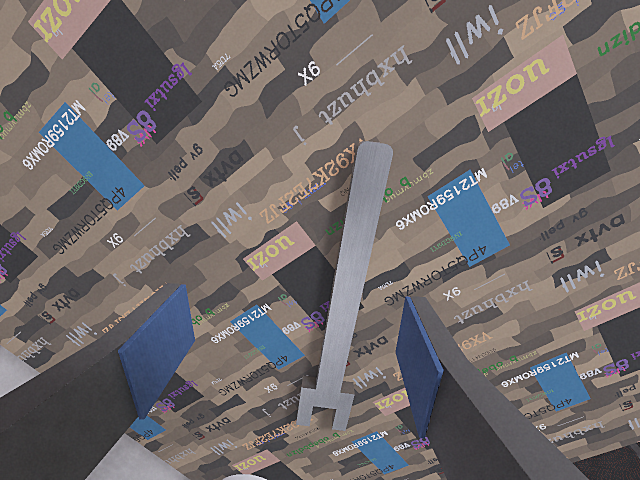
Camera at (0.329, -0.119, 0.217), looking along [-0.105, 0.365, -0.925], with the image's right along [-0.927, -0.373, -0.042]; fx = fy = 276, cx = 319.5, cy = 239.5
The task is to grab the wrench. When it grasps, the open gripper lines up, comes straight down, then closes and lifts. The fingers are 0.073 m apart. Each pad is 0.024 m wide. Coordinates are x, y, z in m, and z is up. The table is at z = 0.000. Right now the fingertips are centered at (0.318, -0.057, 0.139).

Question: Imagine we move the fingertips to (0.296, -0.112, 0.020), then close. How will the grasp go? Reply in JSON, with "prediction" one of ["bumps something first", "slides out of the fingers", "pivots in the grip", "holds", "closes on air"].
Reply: {"prediction": "closes on air"}

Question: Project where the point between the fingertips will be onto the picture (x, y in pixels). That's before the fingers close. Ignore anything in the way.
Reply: (373, 158)

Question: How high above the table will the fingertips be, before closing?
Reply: 0.020 m

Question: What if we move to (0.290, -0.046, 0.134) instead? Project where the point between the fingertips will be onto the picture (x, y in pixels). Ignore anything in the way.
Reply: (351, 357)

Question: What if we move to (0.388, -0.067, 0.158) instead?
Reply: (28, 245)

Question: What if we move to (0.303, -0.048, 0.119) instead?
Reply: (325, 318)

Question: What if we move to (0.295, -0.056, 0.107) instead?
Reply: (347, 292)
